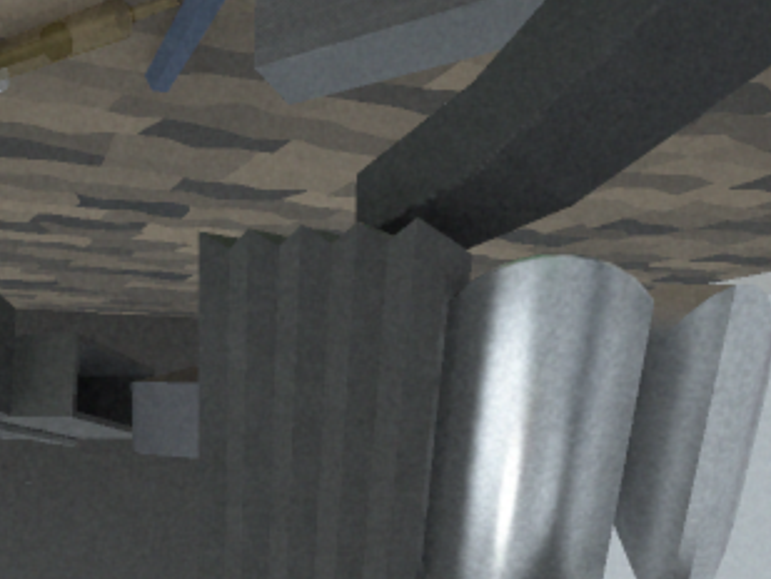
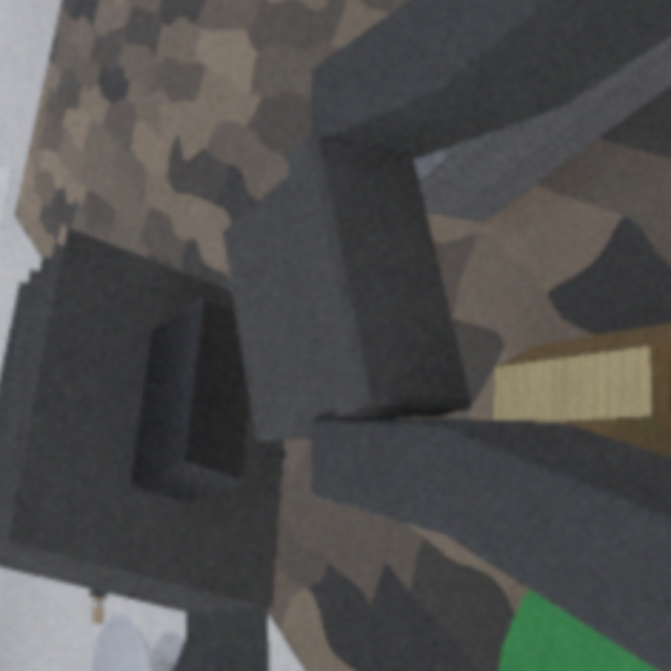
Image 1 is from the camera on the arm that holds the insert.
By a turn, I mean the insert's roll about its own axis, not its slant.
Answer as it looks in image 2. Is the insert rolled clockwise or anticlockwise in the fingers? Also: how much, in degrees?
Clockwise, 17°
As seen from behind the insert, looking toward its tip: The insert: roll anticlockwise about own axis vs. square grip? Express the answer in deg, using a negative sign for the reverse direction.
17
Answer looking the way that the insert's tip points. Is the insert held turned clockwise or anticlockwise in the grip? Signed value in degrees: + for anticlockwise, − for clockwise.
17
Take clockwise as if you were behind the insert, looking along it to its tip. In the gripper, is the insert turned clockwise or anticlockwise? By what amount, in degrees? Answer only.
Anticlockwise, 17°
